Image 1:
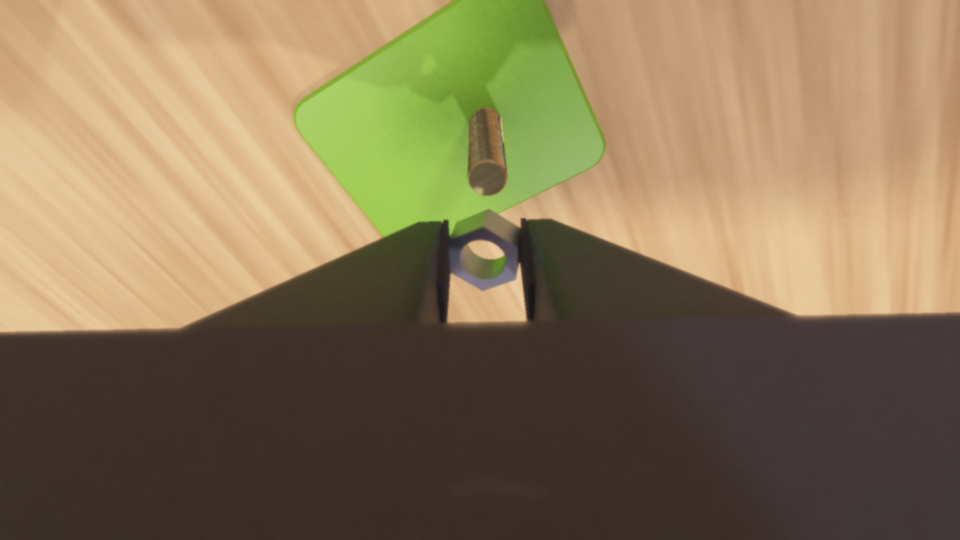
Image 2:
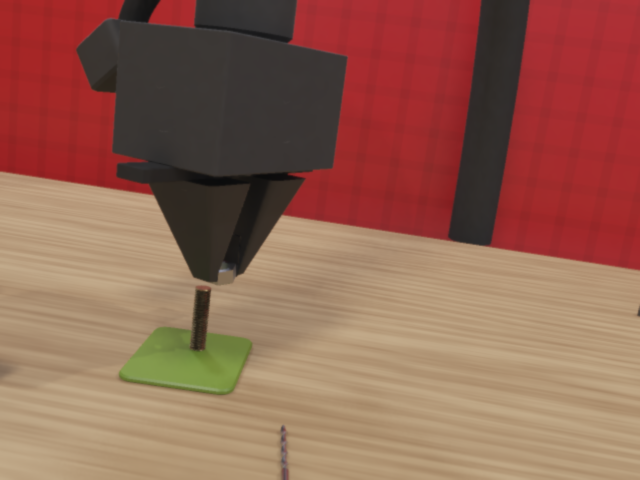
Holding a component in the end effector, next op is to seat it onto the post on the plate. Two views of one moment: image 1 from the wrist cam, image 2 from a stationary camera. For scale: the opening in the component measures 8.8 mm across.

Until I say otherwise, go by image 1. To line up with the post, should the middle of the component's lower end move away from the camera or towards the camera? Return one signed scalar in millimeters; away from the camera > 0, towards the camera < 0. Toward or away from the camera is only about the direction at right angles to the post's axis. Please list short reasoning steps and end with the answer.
Image 1: leading end at [488, 240], post at [487, 179]
Image 2: leading end at [221, 279], post at [203, 287]
Let g be the gap along the axis, d the offset away from image 1's camera, and s the offset to the right in image 1
s ≈ -0.2 mm
In image 1 it looks 11.9 mm out along the axis: 0.44 g + 0.9 d = 11.9
In image 2 it looks 4.5 mm out along the axis: 0.96 g - 0.18 d + 0.23 s = 4.5
Solving: g = 6.6 mm, d = 10.0 mm
Final answer: -10.0
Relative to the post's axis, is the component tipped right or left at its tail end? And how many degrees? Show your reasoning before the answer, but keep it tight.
Leading end at [488, 240]
10 mm back along its center line: [479, 270]
If it were straight, that would be at [489, 270]
The difference has a component of 10.0 px left
At about 5.52 px/mm, that's 10.0 / 5.52 = 1.8 mm
Its tail end leans asin(1.8 / 10) = 10° that way, so its leading end points right
Final answer: 10 degrees left
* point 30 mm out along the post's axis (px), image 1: [490, 269]
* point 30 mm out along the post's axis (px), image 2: [209, 226]
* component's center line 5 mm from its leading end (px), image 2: [220, 269]
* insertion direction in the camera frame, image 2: [-0.13, 0.97, 0.21]
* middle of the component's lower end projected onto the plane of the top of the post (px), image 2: [219, 292]
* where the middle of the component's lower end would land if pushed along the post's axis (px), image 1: [488, 223]
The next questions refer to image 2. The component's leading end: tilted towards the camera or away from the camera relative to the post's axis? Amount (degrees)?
8 degrees away
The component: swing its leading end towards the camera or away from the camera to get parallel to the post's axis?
towards
